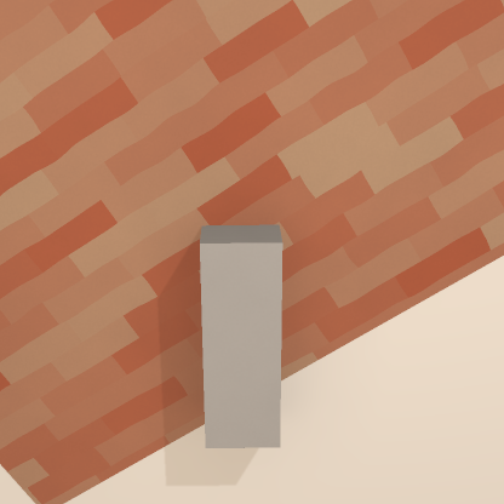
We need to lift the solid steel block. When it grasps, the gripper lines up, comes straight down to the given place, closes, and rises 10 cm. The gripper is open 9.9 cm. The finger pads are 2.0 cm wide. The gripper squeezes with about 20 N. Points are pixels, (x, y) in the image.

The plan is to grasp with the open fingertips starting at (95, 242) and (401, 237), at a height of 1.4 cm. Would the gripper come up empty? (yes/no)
no
